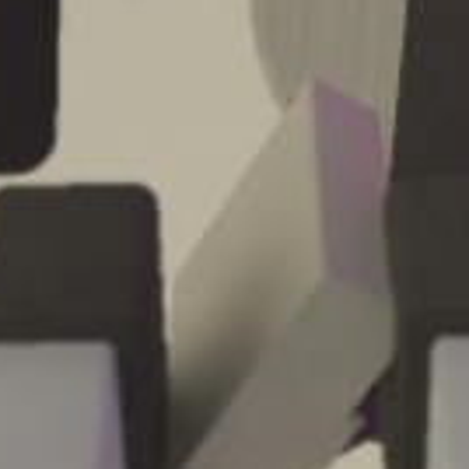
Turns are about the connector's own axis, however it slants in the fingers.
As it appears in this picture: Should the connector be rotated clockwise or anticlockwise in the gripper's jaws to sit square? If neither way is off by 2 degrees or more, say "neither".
anticlockwise
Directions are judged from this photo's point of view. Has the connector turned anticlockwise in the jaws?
no
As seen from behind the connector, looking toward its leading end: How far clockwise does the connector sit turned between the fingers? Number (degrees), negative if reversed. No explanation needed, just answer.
31.8
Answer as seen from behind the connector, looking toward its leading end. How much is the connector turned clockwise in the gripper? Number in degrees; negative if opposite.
31.8
